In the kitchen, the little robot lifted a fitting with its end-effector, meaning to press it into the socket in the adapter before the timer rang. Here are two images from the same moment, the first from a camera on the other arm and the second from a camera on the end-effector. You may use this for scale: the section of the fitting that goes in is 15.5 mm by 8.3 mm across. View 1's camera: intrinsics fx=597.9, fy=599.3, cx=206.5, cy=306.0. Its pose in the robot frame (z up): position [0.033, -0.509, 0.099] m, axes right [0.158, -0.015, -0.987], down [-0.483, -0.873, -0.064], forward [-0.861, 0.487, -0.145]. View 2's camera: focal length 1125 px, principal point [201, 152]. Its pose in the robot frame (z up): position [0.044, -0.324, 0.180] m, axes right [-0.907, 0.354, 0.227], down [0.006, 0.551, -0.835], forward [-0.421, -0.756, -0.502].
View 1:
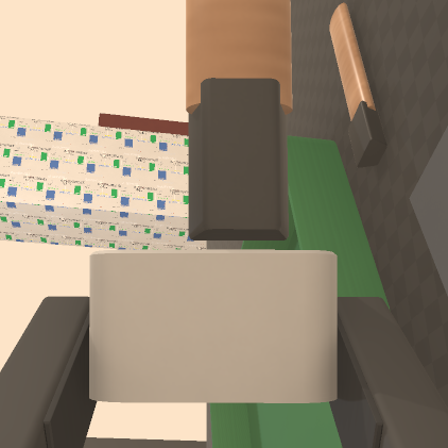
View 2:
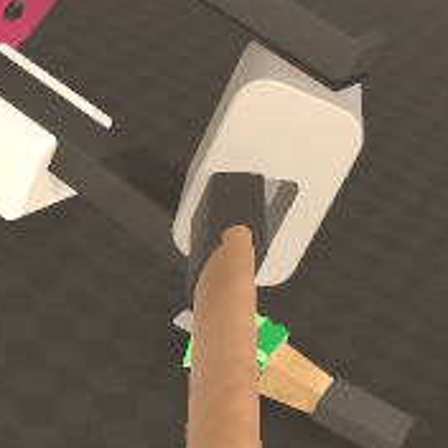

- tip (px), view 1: [240, 235]
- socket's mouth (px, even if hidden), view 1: [244, 256]
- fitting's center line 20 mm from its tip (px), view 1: [239, 104]
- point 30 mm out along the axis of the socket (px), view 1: [244, 66]
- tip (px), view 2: [224, 204]
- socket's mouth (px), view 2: [255, 214]
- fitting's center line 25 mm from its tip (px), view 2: [223, 291]
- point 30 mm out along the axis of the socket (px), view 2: [241, 315]
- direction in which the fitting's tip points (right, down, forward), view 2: [0.02, -0.46, 0.89]
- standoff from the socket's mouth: 3 mm
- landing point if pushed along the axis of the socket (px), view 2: [226, 196]
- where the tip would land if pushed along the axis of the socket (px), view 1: [240, 253]
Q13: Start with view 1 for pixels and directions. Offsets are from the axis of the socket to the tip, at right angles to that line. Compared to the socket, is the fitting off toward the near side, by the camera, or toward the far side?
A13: Toward the near side, 6 mm.
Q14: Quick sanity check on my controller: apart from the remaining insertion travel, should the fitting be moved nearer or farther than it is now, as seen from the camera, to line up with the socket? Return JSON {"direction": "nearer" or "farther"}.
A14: {"direction": "farther"}
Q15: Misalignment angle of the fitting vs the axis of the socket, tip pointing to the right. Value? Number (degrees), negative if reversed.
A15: 1
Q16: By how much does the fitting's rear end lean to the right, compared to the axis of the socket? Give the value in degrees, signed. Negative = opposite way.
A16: -1
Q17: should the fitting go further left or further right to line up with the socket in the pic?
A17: further right
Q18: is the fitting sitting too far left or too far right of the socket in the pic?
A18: too far left
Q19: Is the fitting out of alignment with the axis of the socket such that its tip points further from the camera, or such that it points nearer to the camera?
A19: nearer
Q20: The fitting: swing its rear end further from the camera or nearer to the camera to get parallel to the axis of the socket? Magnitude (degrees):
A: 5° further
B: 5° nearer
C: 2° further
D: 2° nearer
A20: B
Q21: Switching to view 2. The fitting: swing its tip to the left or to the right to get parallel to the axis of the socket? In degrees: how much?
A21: 5° right
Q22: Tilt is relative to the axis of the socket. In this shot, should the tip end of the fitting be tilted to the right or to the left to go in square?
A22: It should be tilted to the right.
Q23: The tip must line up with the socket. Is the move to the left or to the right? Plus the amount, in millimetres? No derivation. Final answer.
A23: 5 mm right
